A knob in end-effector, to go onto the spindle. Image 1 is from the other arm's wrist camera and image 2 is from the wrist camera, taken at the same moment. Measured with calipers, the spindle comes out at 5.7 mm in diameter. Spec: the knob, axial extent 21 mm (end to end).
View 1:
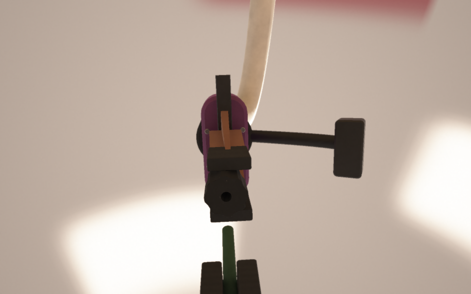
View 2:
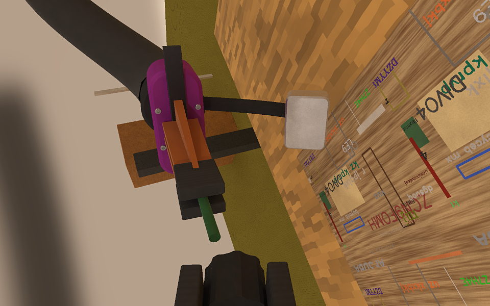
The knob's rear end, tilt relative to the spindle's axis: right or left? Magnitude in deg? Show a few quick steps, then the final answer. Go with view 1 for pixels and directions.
Leading end at (226, 196)
20 mm back along its center line: (225, 184)
If it were straight, that would be at (225, 176)
The difference has a component of 0.3 px left
At about 1.61 px/mm, that's 0.3 / 1.61 = 0.2 mm
Its rear end leans asin(0.2 / 20) = 1° that way, so its leading end points right
=> Left, 1°
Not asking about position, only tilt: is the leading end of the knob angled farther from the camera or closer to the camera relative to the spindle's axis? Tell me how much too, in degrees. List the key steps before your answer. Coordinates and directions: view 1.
Leading end at (226, 196)
20 mm back along its center line: (225, 184)
If it were straight, that would be at (225, 176)
The difference has a component of 6.9 px farther from the camera
At about 1.32 px/mm, that's 6.9 / 1.32 = 5.2 mm
Its rear end leans asin(5.2 / 20) = 15° that way, so its leading end points closer to the camera
=> Closer, 15°
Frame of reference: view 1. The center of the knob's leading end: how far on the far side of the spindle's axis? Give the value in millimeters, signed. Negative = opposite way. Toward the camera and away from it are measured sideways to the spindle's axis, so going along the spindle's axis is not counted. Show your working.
View 1: leading end at (226, 196), spindle at (227, 229)
View 2: leading end at (234, 270), spindle at (214, 237)
Let g be the gap along the axis, d the offset away from view 1's camera, and s the offset to the right in view 1
s ≈ -0.1 mm
In view 1 it looks 17.6 mm out along the axis: 0.7 g - 0.71 d = 17.6
In view 2 it looks 3.8 mm across the axis (right is positive): -0.99 d + 0.17 s = 3.8
Solving: g = 21.2 mm, d = -3.9 mm
=> -3.9
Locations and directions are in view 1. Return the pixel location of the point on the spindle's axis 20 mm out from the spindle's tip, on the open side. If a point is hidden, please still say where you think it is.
(226, 203)
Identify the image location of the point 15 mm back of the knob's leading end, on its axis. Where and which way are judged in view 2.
(235, 303)
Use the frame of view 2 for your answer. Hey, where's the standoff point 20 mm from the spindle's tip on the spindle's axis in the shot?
(225, 270)
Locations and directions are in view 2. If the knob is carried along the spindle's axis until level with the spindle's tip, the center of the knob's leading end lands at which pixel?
(222, 236)
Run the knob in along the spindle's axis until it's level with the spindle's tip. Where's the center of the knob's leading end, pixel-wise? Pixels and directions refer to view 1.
(227, 223)
